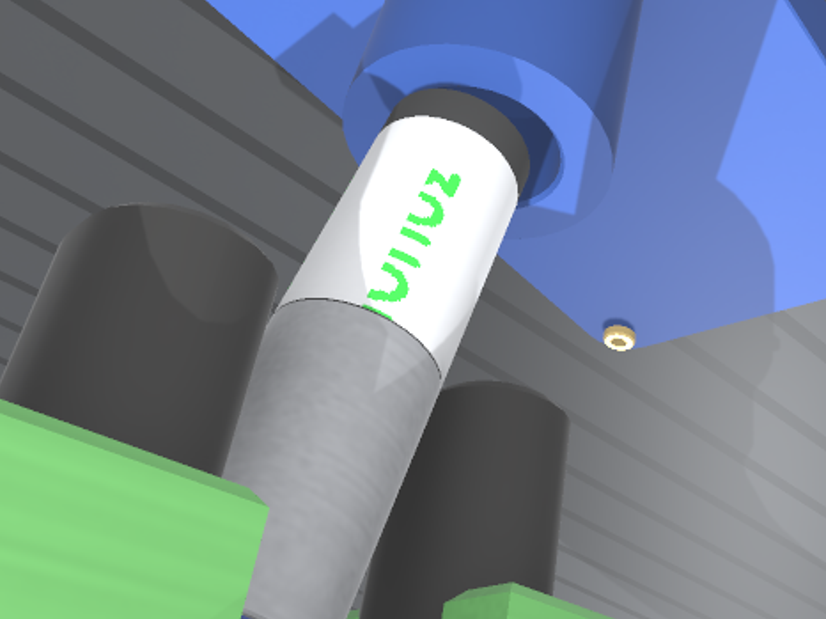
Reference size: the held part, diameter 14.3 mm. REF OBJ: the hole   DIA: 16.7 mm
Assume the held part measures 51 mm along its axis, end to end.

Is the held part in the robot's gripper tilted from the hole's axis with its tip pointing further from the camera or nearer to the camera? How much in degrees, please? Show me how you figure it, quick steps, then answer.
If it were straight, the held part would be seen about 49° from end-on
It's seen about 45° from end-on
Its back end leans 49 - 45 = 4° nearer to the camera, so its tip points further from the camera
Final answer: Further, 4°

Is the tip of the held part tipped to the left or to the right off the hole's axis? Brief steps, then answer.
Tip at x=459, y=147
30 mm back along its center line: x=337, y=394
If it were straight, that would be at x=377, y=420
The difference has a component of 44.7 px to the left
At about 13.05 px/mm, that's 44.7 / 13.05 = 3.4 mm
Its back end leans asin(3.4 / 30) = 7° that way, so its tip points to the right
Final answer: Right

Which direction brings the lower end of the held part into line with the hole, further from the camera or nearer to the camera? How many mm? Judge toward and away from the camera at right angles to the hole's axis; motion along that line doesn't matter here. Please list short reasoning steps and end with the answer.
Tip at x=459, y=147, hole at x=477, y=152
Gap along the axis ≈ 2.3 mm
Pushed straight in, it lands at x=464, y=130
Its miss has a component of 17.1 px nearer to the camera
Scale that way ≈ 6.8 px/mm
Offset = 17.1 / 6.8 = 2.5 mm
Final answer: Further, 2.5 mm

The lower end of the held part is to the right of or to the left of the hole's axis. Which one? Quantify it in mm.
Left, 1.8 mm

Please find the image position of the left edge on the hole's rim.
x=396, y=126

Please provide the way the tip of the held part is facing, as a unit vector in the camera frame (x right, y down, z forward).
[0.22, -0.74, 0.63]

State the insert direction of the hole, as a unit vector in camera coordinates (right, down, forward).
[0.13, -0.82, 0.56]
